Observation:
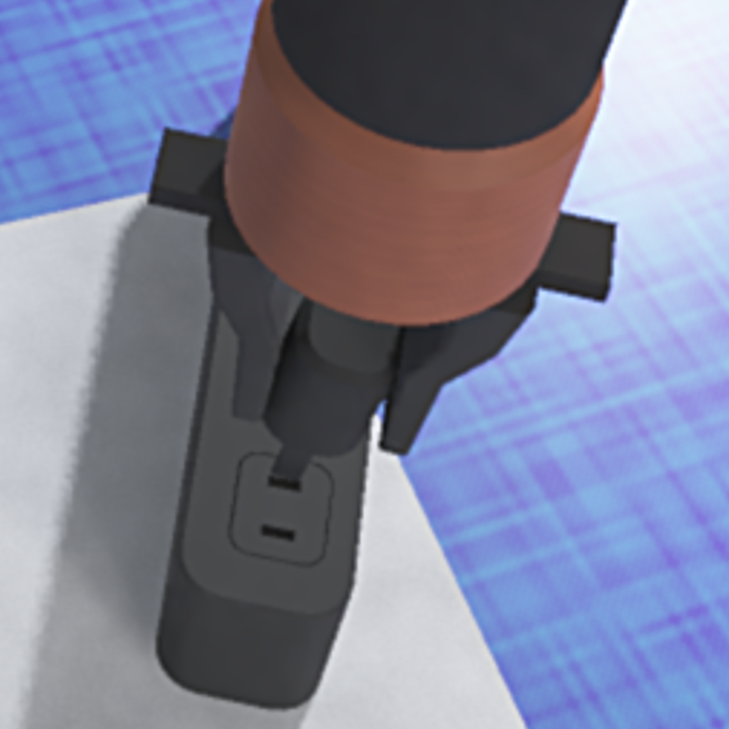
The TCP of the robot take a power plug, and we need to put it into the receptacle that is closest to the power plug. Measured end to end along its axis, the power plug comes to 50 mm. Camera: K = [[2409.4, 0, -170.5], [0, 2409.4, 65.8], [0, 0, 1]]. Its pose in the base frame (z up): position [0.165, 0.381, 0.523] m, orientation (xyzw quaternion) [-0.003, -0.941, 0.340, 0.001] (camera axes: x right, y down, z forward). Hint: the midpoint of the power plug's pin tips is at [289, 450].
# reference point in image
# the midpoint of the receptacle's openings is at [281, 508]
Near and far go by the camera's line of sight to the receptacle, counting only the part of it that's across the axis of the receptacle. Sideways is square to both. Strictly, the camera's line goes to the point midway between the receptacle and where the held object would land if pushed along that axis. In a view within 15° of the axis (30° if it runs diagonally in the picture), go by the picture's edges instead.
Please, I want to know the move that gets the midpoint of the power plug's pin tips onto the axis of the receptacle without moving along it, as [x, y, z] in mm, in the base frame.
[-1.6, 0.7, 0.0]

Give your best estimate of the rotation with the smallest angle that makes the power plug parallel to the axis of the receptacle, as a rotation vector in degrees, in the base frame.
[1, 6, 0]

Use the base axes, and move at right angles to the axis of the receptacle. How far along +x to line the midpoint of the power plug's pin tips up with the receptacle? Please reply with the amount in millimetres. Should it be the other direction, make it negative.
-1.6

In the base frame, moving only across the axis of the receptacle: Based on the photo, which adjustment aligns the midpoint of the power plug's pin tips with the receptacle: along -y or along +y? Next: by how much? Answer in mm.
0.7 mm +y

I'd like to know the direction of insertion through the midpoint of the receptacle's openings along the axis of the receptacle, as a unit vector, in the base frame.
[0.00, 0.00, -1.00]

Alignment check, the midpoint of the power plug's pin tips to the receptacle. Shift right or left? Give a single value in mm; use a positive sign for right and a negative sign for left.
1.8

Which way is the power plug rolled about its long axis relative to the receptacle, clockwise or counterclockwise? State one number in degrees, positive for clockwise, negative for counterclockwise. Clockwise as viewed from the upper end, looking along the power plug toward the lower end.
2

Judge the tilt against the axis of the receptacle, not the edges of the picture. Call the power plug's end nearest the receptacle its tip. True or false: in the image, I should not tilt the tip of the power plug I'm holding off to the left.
True

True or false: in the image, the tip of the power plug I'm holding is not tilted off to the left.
False
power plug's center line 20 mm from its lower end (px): [314, 403]
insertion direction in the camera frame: [0.00, 0.64, 0.77]
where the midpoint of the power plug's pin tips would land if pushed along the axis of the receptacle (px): [273, 505]
